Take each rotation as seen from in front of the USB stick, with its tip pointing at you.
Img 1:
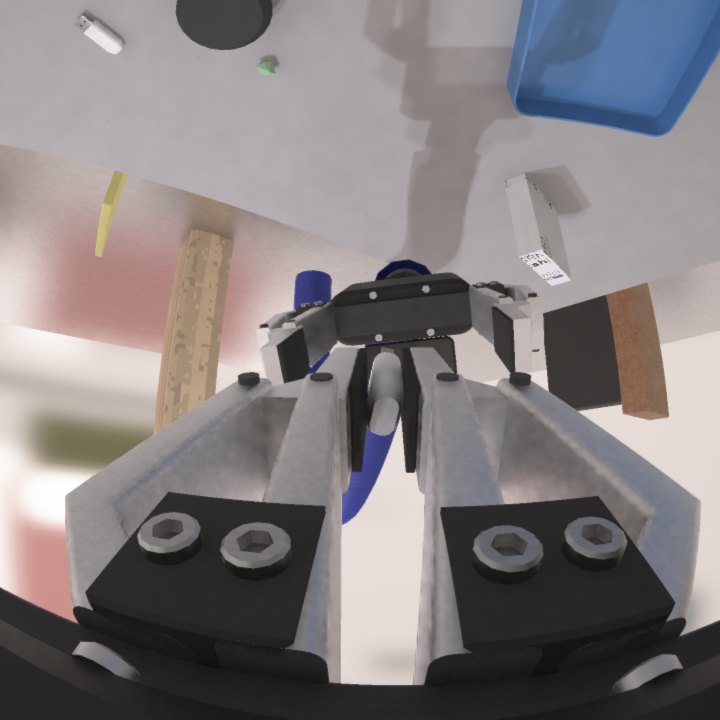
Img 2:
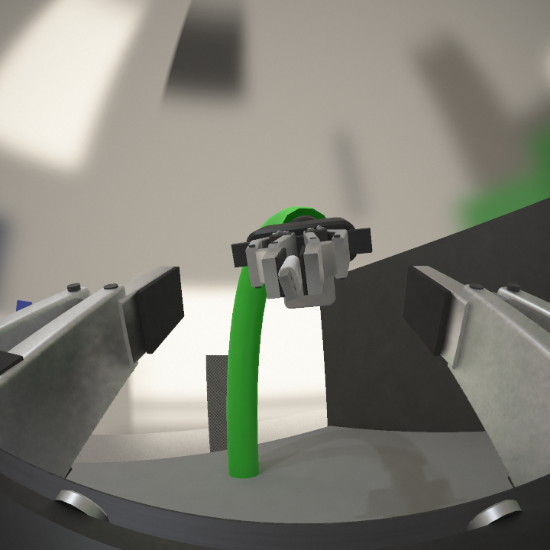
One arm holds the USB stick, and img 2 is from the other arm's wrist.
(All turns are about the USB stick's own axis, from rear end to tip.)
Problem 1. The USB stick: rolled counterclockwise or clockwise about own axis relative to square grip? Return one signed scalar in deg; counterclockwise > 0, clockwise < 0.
12
